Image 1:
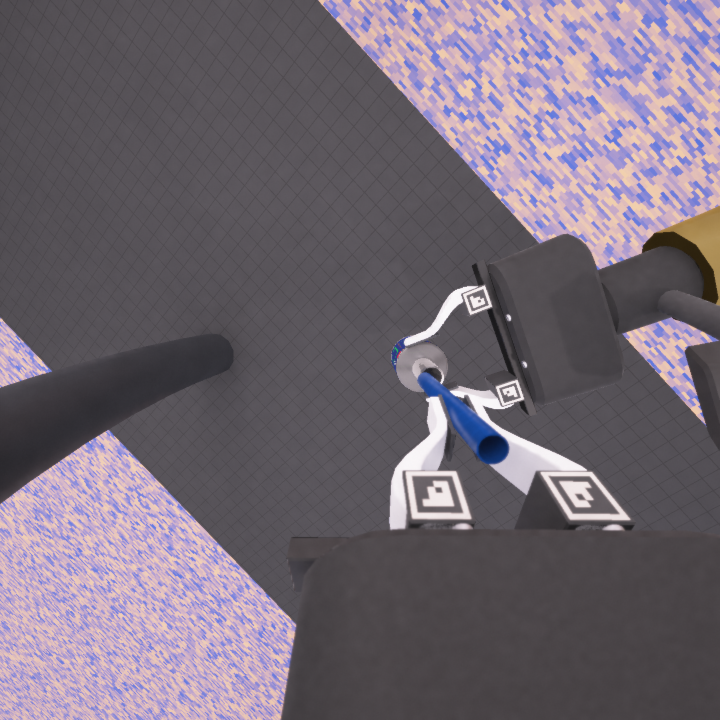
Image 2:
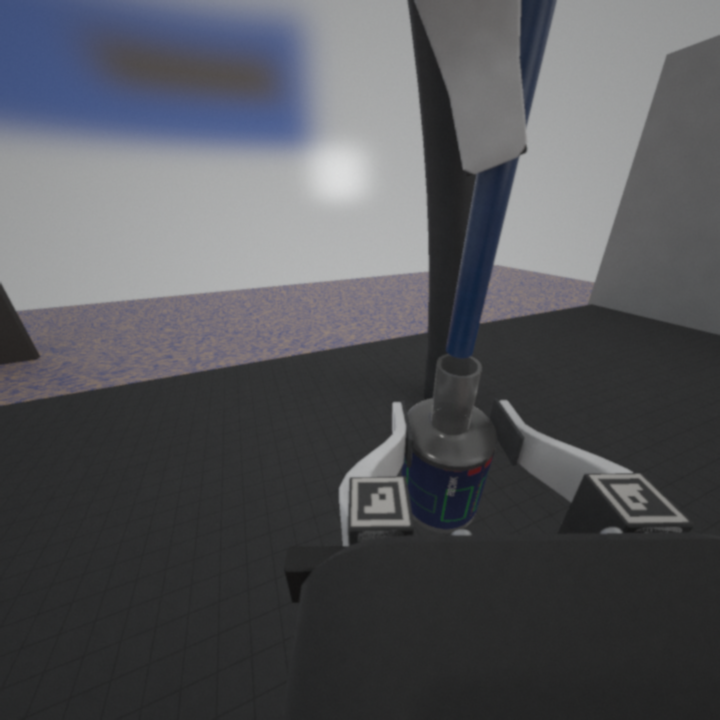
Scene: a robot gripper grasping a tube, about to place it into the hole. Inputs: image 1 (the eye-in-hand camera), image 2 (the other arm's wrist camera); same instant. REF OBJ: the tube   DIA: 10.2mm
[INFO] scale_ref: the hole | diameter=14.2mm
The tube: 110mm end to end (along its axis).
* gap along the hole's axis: 3.2 mm
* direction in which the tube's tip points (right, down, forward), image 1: [0.02, -0.13, 0.99]
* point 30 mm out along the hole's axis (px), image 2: (470, 291)
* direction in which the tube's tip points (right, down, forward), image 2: [0.02, 0.81, 0.58]
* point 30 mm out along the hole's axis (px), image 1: (442, 389)
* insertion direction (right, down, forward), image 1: [0.02, -0.17, 0.99]
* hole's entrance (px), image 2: (458, 364)
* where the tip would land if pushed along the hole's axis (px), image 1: (423, 378)
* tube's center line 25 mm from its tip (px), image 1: (433, 388)
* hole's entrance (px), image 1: (431, 377)
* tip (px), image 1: (424, 379)
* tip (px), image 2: (459, 350)
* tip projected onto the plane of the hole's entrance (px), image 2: (458, 357)
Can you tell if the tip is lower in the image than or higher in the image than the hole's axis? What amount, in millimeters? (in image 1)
0.9 mm lower
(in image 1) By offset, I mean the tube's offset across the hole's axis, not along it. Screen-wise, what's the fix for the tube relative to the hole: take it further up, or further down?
Take it further up on the screen.
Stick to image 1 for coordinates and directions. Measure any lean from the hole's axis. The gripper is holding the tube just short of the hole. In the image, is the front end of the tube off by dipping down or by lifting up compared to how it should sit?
down
